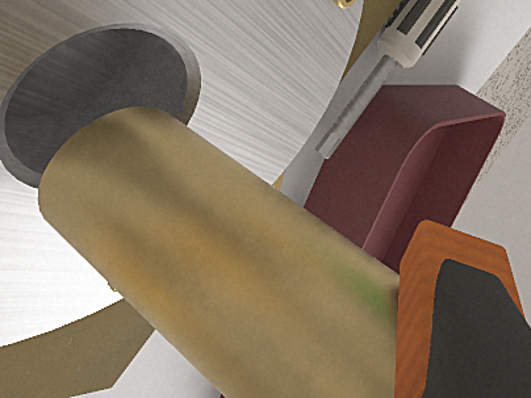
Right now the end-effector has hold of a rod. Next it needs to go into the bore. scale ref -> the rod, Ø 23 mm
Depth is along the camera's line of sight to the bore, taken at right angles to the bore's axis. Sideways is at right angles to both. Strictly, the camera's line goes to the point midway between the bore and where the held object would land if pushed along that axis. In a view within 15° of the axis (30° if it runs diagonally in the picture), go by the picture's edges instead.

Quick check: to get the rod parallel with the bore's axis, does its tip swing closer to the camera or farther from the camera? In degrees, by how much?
0°
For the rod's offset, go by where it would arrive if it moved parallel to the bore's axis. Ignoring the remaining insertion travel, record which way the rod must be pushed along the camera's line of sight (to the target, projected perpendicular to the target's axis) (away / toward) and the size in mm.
Toward, 6.3 mm
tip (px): [118, 169]
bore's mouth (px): [114, 110]
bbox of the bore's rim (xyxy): [9, 33, 192, 183]
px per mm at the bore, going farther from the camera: 4.8
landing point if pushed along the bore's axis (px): [103, 154]
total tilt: 4°
